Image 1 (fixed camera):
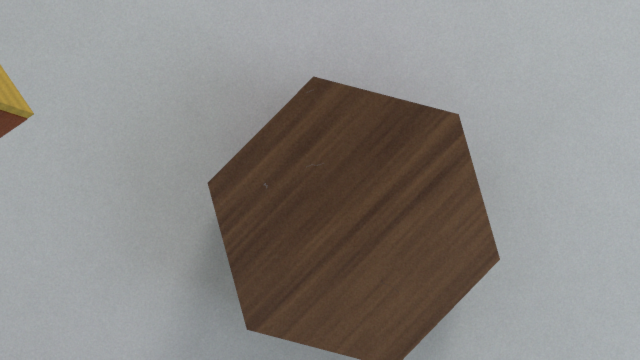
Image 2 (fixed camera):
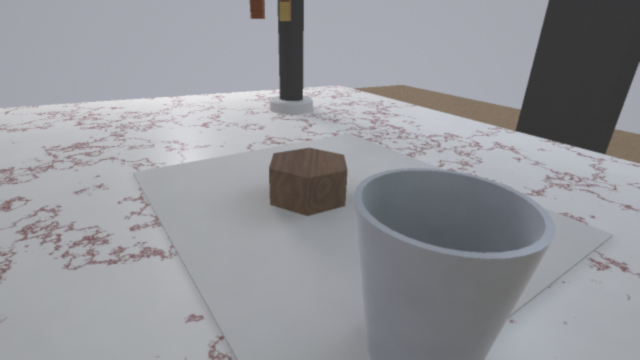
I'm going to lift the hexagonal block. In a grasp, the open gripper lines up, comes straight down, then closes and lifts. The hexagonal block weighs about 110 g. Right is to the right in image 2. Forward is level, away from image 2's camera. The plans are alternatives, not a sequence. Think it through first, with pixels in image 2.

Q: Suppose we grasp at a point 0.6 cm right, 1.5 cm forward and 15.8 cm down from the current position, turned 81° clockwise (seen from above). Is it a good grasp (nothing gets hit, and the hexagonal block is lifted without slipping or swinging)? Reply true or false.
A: Open fingertips: [248, 174] and [318, 176]
Their height above the table: 0.6 cm
Way in: a finger hits the hexagonal block at [319, 151].
Answer: false

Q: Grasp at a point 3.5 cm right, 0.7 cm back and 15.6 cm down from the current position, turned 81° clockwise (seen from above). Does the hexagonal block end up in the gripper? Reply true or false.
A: Open fingertips: [271, 181] and [346, 183]
Their height above the table: 0.9 cm
Way in: clear.
The fingers overlap it by 2.9 cm from their tips.
Width at the pads: 7.3 cm
Once gripped, the pads press on it head-on.
Weight: about 110 g
Center of mass: [308, 178], 1.4 cm horizontally from the middle of where it's gripped
The pads can hold that.
Answer: true

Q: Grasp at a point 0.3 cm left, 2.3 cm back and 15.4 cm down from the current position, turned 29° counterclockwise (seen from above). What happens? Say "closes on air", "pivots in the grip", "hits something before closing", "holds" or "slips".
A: Open fingertips: [263, 172] and [280, 204]
Their height above the table: 1.0 cm
Way in: clear.
The fingers overlap it by 2.8 cm from their tips.
They meet a corner or a slope.
That's too steep for friction to hold.
Answer: slips

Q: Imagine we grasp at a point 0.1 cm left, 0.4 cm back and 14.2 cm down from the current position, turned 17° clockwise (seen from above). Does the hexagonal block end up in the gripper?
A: Open fingertips: [252, 181] and [293, 157]
Their height above the table: 2.3 cm
Way in: clear.
The fingers overlap it by 1.6 cm from their tips.
They only catch its edge, so the first finger pushes it aside.
Answer: No

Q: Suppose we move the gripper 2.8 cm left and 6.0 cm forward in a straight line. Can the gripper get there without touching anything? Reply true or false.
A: Path of the gripper's tip: [273, 20] to [253, 20]
Height above the table: 16.4 cm to 16.4 cm
Nothing is in the way.
Answer: true
